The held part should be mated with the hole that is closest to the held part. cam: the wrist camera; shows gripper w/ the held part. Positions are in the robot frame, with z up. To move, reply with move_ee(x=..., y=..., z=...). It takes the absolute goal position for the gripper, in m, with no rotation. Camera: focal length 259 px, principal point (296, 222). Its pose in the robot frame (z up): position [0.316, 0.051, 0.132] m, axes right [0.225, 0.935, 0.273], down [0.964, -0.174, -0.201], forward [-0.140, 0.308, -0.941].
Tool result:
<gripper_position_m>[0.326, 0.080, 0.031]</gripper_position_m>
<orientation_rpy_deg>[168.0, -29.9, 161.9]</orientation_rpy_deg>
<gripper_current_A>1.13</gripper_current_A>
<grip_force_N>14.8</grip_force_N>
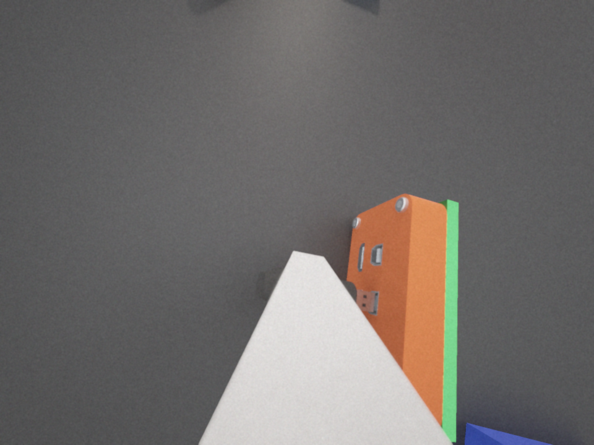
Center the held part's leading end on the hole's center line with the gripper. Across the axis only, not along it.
move_ee(x=0.326, y=0.080, z=0.031)
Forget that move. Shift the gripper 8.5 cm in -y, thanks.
move_ee(x=0.326, y=-0.005, z=0.031)
